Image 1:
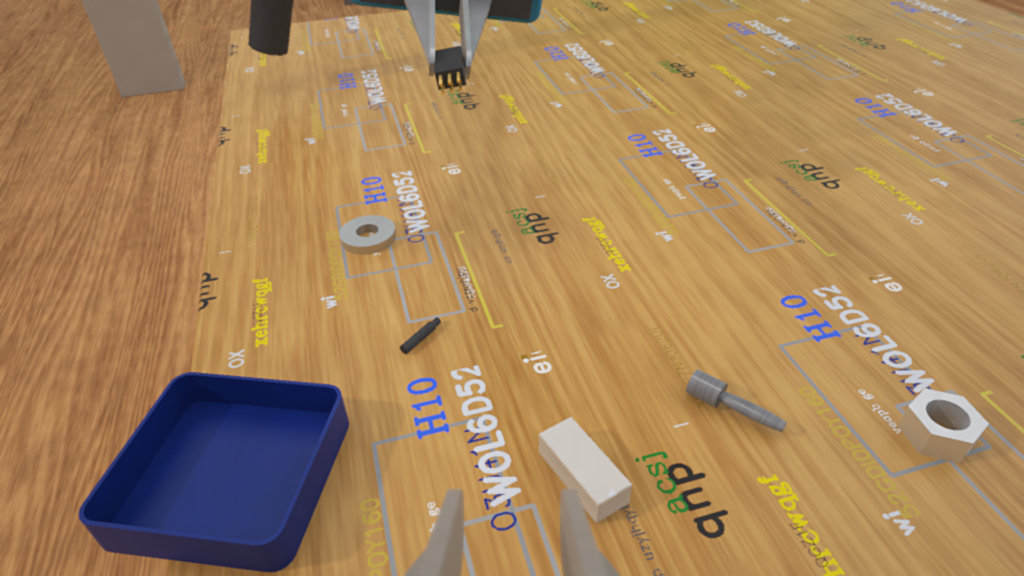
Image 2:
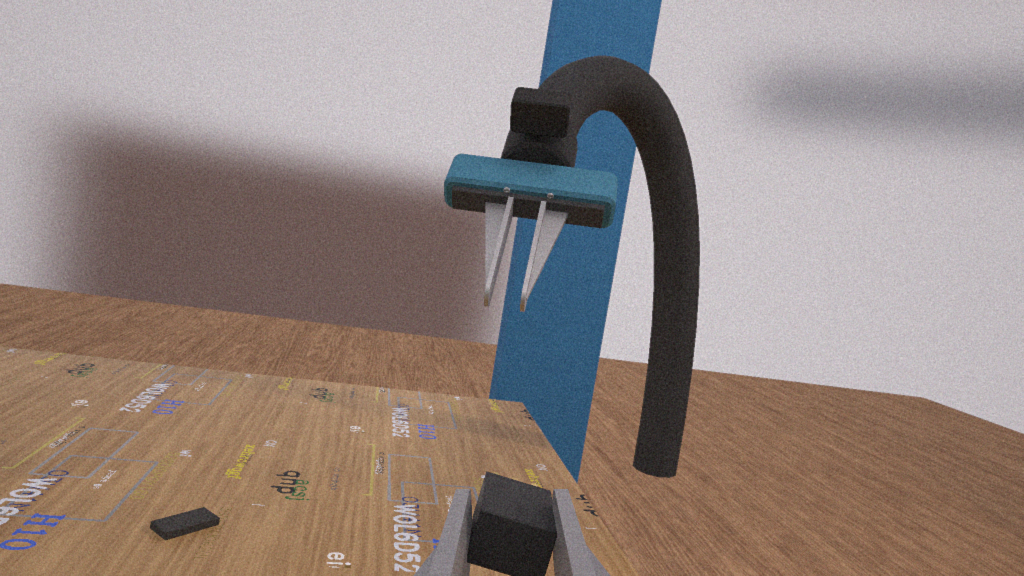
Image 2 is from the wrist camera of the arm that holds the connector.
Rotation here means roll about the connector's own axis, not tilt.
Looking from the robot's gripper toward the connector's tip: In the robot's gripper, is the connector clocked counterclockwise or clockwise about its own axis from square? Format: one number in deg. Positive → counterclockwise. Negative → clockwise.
-17
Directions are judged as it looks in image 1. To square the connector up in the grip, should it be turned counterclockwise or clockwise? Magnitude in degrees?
17° clockwise
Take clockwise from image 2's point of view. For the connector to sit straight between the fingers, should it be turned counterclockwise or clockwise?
counterclockwise
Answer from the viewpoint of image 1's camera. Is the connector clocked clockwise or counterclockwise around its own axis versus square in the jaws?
counterclockwise
